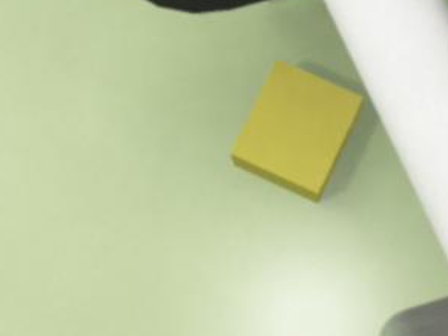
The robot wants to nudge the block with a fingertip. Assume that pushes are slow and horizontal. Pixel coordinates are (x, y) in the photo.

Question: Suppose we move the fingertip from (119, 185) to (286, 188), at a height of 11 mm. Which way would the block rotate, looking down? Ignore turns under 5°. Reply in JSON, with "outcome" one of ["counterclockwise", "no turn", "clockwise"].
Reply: {"outcome": "counterclockwise"}
